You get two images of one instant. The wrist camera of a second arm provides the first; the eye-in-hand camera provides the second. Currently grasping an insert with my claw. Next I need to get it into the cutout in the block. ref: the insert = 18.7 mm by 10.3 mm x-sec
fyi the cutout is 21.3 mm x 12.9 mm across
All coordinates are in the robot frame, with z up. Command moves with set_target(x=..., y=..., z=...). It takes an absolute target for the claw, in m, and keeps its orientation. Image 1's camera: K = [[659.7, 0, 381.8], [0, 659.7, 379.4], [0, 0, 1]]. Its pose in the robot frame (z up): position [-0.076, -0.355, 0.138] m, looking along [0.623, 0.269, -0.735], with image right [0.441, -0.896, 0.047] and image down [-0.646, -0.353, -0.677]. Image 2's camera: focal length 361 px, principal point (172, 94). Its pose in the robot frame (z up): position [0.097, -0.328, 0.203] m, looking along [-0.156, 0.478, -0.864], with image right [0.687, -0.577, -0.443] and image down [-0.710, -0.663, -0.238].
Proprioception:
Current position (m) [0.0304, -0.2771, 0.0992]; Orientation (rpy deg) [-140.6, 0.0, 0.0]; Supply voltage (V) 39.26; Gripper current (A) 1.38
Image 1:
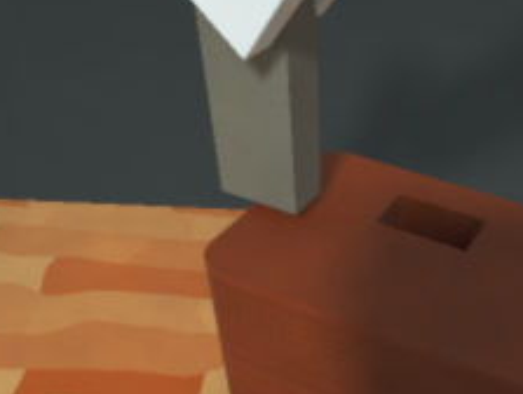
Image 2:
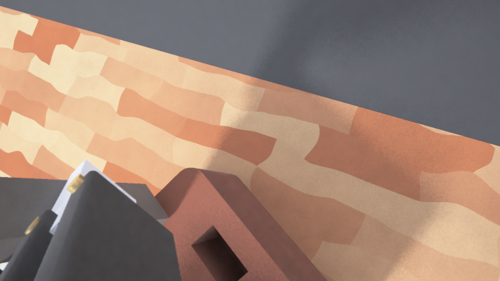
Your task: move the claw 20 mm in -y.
set_target(x=0.0304, y=-0.2971, z=0.0992)

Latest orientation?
[-140.6, 0.0, 0.0]

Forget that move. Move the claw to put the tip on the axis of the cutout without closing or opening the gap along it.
set_target(x=0.0418, y=-0.3107, z=0.0992)
